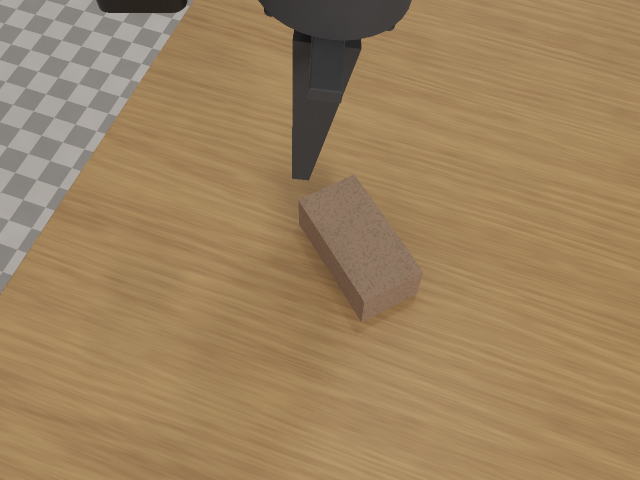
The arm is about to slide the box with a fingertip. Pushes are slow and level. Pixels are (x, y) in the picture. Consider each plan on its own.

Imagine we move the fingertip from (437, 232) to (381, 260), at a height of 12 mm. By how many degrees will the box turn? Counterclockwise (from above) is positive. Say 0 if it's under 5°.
-20

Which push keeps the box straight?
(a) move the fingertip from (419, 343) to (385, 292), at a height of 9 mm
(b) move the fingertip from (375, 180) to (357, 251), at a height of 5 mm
(a)

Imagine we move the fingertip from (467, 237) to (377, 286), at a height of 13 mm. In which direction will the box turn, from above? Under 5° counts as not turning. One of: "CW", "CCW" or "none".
CW
